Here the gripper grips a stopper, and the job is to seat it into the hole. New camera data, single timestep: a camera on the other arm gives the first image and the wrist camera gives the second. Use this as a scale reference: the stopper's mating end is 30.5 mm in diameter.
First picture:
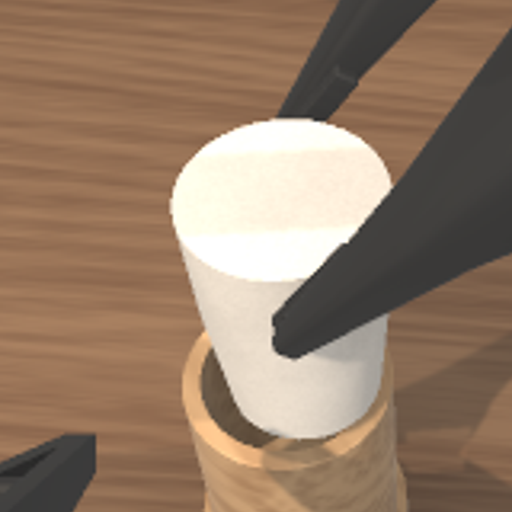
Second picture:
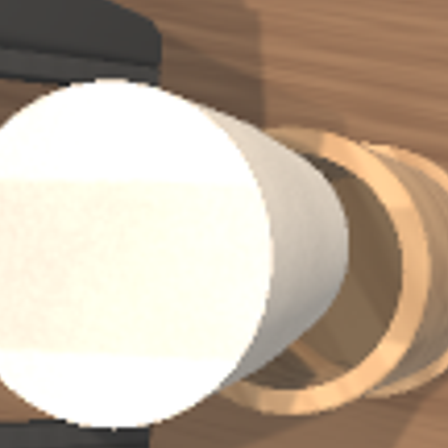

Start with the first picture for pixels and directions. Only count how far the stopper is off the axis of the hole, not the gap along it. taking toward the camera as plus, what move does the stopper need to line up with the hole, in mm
-3.5 mm
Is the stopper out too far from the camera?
No
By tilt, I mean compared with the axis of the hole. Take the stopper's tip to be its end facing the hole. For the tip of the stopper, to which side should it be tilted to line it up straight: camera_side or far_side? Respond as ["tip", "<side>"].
["tip", "far_side"]
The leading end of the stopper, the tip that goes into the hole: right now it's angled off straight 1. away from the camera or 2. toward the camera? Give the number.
2
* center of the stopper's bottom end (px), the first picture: (306, 375)
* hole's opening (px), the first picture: (287, 375)
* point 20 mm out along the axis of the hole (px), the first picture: (277, 308)
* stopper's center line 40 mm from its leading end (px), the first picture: (284, 219)
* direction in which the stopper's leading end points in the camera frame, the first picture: [0.04, 0.63, 0.77]
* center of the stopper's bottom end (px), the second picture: (249, 244)
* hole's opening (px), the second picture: (285, 270)
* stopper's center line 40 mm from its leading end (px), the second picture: (126, 253)
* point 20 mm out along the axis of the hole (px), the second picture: (236, 271)
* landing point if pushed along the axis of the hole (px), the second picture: (259, 245)
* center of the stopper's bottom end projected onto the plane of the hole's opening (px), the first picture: (307, 389)
